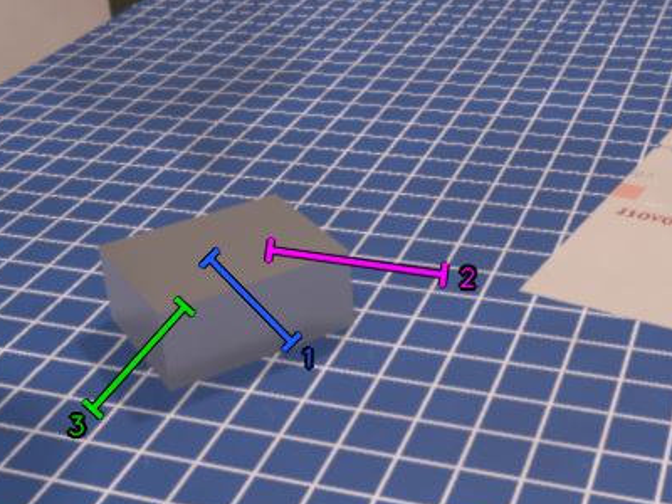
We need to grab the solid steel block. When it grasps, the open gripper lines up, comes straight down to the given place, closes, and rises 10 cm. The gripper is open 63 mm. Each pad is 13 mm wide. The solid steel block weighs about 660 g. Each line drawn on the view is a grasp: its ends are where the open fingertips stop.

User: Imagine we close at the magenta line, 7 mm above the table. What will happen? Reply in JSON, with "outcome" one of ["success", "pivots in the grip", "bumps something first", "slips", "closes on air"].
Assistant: {"outcome": "bumps something first"}
